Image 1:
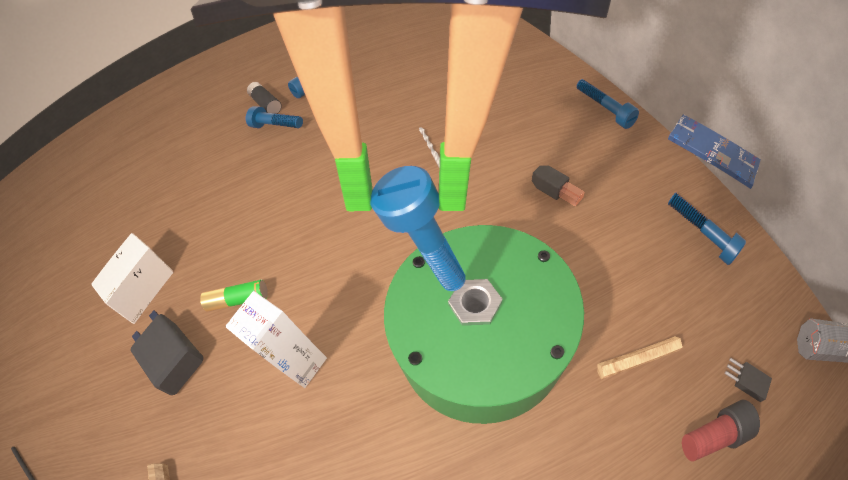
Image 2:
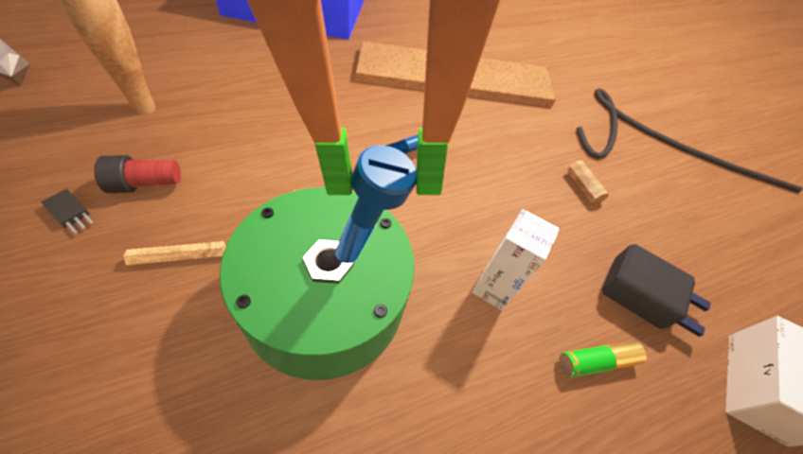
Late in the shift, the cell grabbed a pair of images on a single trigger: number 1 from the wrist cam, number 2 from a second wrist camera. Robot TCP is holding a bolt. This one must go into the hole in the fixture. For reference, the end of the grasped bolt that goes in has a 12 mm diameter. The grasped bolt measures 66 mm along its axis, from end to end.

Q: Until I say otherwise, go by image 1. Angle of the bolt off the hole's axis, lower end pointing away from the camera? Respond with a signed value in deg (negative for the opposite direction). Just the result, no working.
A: -1
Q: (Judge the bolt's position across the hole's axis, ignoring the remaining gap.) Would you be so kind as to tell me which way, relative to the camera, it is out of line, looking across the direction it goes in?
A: Away from the camera
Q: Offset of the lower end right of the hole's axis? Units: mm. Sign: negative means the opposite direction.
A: -9.5
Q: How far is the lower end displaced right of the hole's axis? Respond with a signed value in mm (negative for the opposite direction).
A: -9.5
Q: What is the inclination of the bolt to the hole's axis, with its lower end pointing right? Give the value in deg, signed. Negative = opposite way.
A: 13
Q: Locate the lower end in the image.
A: [453, 280]
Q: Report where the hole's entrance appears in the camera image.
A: [475, 299]
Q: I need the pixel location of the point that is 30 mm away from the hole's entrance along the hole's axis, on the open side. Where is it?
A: [474, 267]
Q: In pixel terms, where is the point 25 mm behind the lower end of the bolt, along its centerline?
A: [436, 251]
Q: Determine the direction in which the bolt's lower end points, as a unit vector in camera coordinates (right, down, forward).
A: [0.34, 0.55, 0.76]
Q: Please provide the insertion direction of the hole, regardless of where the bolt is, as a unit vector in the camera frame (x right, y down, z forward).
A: [0.12, 0.57, 0.81]
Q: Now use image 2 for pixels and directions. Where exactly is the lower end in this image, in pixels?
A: [346, 253]
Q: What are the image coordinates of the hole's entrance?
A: [328, 259]
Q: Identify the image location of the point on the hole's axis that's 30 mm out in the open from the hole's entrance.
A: [326, 226]
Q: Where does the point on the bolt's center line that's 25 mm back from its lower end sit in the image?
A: [359, 226]
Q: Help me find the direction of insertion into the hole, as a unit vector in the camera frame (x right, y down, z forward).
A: [-0.12, 0.56, 0.82]
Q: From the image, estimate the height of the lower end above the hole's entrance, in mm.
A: 13.6
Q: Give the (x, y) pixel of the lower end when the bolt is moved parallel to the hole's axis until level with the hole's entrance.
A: [346, 266]
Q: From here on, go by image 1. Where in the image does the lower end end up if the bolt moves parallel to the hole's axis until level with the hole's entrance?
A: [455, 294]
